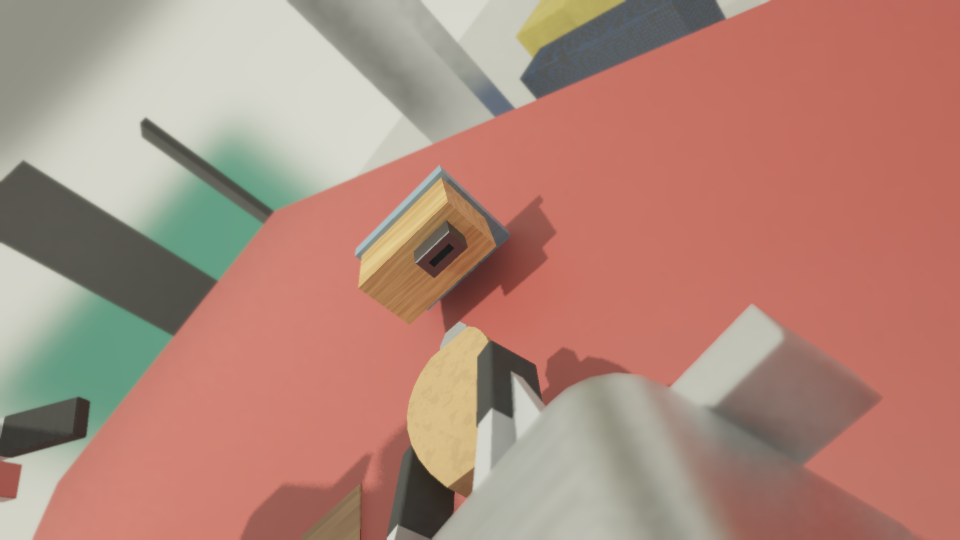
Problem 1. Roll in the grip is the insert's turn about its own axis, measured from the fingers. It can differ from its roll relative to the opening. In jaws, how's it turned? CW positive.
+15°
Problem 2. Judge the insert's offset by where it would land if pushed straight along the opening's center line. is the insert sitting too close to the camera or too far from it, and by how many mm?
too far from the camera, 2 mm
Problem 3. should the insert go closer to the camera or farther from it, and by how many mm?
closer to the camera, 2 mm
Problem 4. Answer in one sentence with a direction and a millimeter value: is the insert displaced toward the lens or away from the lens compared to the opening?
It is displaced 2 mm away from the lens.
